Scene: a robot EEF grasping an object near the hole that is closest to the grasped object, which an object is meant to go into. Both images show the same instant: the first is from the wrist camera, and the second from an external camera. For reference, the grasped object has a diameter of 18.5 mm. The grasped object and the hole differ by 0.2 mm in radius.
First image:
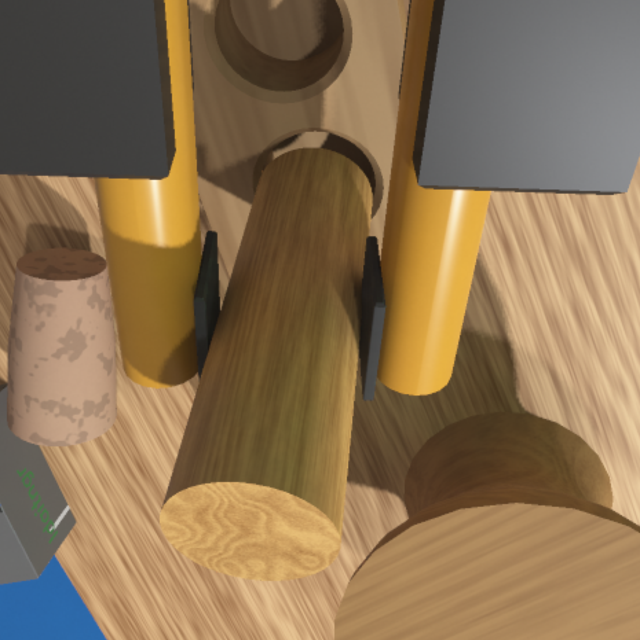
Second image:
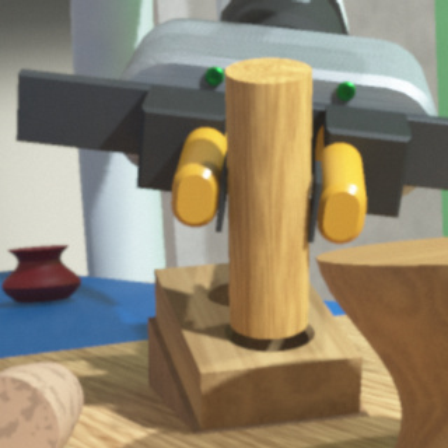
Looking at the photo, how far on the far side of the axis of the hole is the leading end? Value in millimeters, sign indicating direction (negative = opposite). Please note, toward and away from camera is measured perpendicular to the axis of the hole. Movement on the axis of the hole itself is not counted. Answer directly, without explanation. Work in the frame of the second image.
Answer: -0.1
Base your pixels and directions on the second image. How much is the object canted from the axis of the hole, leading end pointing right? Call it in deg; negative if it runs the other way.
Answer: 1
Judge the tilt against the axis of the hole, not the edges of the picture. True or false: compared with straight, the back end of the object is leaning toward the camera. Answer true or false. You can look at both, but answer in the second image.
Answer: true
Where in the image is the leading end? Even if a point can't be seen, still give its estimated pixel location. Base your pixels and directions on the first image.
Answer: (314,197)
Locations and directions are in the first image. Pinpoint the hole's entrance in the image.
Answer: (317,187)
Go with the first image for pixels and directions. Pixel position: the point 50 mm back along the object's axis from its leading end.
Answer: (264,457)
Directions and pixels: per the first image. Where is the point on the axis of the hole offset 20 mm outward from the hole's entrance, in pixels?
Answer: (304,261)
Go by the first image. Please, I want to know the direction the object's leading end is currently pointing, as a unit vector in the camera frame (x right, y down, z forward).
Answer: [0.12, -0.65, 0.75]
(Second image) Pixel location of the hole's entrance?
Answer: (269,332)
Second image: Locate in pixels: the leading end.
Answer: (268,320)
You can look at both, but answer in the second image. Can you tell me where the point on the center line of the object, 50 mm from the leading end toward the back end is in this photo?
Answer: (268,113)
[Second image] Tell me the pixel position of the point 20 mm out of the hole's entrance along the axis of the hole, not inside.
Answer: (270,253)
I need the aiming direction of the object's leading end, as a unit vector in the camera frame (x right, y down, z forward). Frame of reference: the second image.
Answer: [0.02, 0.86, 0.52]
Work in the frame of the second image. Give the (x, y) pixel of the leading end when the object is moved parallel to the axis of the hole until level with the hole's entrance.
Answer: (268,332)
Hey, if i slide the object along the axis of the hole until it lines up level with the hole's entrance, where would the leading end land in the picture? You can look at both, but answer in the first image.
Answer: (316,187)
